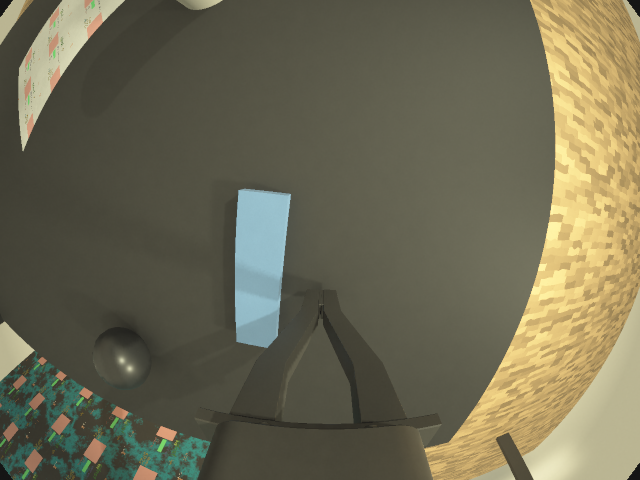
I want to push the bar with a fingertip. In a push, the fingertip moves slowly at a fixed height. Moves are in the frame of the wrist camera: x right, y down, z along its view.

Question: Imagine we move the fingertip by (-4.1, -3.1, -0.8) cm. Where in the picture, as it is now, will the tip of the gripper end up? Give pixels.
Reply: (262, 255)

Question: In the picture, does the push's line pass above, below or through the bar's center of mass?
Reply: Above it

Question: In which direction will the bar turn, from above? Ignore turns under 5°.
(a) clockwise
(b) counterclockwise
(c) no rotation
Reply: b

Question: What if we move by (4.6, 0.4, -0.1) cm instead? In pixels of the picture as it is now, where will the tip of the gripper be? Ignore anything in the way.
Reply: (383, 300)
